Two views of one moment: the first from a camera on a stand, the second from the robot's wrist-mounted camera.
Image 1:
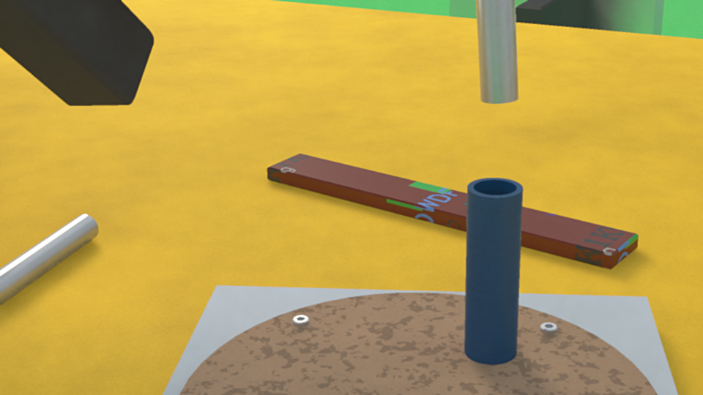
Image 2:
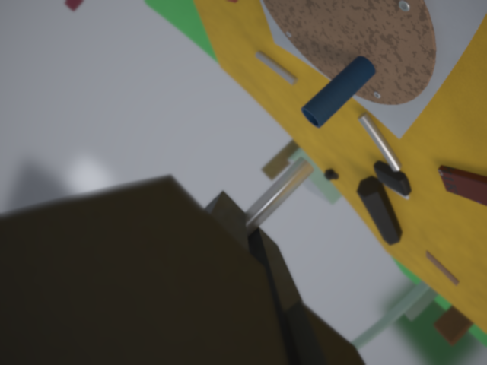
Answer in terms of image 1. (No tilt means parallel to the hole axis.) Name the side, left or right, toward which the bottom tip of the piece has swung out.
right
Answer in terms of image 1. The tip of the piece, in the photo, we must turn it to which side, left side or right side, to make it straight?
left
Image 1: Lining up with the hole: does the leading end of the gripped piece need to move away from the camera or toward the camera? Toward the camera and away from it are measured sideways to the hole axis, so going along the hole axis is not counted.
Toward
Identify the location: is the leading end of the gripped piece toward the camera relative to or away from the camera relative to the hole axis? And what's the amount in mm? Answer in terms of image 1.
Away, 14.2 mm
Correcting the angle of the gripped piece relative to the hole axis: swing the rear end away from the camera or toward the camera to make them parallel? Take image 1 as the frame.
Toward
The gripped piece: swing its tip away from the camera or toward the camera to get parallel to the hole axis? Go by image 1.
Away
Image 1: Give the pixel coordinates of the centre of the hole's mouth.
[495, 187]
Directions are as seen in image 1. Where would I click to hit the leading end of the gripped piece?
[499, 99]
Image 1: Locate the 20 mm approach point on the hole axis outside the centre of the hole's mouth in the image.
[497, 103]
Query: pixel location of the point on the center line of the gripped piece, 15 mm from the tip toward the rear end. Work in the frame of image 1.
[496, 36]
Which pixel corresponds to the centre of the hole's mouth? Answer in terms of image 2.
[310, 117]
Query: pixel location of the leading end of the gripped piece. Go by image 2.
[306, 163]
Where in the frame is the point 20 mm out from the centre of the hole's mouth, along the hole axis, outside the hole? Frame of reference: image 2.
[280, 146]
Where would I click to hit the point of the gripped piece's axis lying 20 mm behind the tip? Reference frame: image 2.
[275, 195]
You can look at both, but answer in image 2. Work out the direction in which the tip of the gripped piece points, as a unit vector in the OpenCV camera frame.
[0.70, -0.71, -0.04]
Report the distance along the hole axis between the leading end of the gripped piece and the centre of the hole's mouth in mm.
16.9 mm
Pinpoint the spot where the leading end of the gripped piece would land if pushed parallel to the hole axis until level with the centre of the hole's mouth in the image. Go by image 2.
[332, 138]
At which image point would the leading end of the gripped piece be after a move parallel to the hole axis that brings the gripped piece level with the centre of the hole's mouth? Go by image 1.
[497, 166]
